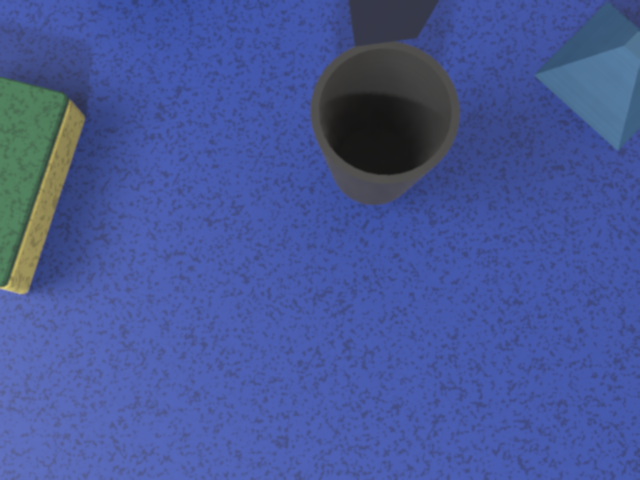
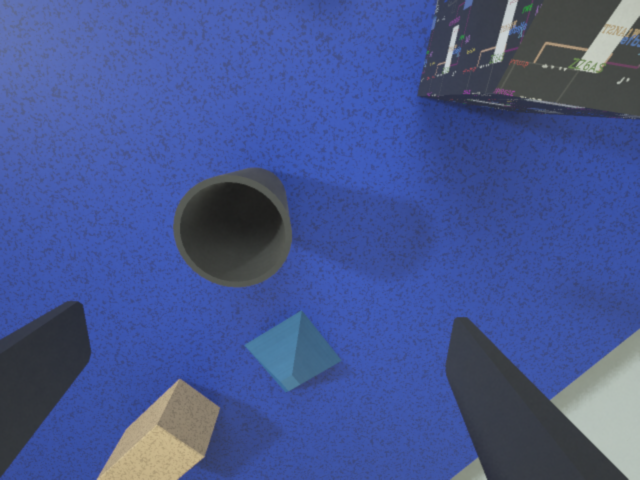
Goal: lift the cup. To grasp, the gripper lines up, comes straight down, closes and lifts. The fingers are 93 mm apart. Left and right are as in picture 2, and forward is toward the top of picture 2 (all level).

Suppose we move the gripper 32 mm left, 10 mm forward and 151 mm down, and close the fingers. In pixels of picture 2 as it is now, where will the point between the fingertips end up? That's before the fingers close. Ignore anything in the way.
[246, 181]

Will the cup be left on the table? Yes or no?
No

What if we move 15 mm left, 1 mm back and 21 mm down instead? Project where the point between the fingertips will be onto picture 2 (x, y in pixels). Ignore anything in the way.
[229, 300]
